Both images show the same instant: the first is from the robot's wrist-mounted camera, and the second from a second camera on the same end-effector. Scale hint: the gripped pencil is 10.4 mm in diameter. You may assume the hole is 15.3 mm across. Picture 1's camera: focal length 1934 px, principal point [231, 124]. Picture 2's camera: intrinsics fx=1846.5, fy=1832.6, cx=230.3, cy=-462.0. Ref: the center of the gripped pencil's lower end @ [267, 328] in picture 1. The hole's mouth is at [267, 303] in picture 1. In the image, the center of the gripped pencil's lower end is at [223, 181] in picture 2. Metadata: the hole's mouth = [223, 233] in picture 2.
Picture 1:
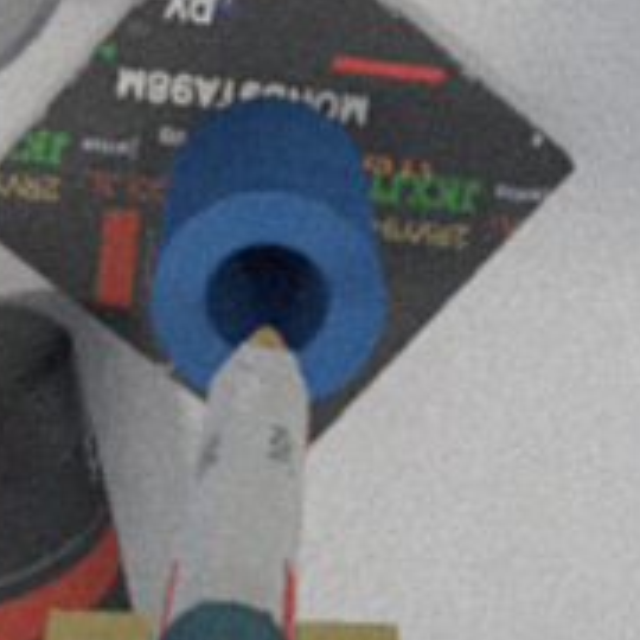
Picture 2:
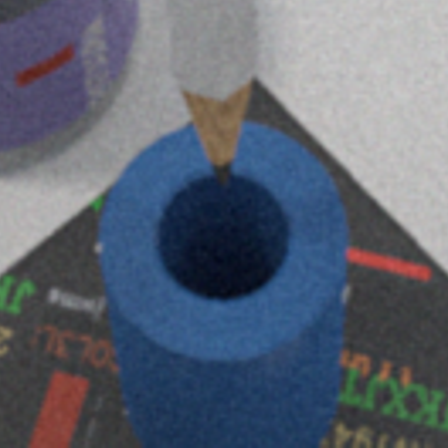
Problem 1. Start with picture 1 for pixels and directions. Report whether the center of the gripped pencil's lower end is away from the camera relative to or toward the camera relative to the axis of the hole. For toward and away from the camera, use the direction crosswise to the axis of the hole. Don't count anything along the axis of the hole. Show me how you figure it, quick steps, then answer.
Picture 1: leading end at [267, 328], hole at [267, 303]
Picture 2: leading end at [223, 181], hole at [223, 233]
Let g be the gap along the axis, d the offset away from picture 1's camera, and s the offset to the right in picture 1
s ≈ 0.1 mm
In picture 1 it looks 2.9 mm out along the axis: 0.37 g + 0.93 d = 2.9
In picture 2 it looks 5.5 mm out along the axis: 0.41 g - 0.89 d - 0.18 s = 5.5
Solving: g = 10.9 mm, d = -1.2 mm
=> Toward
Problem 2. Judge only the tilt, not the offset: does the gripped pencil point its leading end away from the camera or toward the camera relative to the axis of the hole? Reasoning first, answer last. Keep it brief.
Leading end at [267, 328]
50 mm back along its center line: [248, 481]
If it were straight, that would be at [269, 537]
The difference has a component of 54.3 px toward the camera
At about 9.73 px/mm, that's 54.3 / 9.73 = 5.6 mm
Its rear end leans asin(5.6 / 50) = 6° that way, so its leading end points away from the camera
=> Away
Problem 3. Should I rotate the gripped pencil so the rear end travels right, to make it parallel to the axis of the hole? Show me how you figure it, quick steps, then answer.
Leading end at [267, 328]
50 mm back along its center line: [248, 481]
If it were straight, that would be at [269, 537]
The difference has a component of 20.6 px left
At about 10.8 px/mm, that's 20.6 / 10.8 = 1.9 mm
Its rear end leans asin(1.9 / 50) = 2° that way, so its leading end points right
=> Yes
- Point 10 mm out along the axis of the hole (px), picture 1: [267, 335]
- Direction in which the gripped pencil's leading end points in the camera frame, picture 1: [0.06, -0.18, 0.98]
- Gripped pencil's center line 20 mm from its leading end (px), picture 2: [214, 74]
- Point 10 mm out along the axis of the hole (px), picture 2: [221, 193]
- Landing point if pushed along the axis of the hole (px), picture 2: [225, 223]
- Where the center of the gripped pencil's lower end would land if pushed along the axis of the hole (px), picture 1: [267, 294]
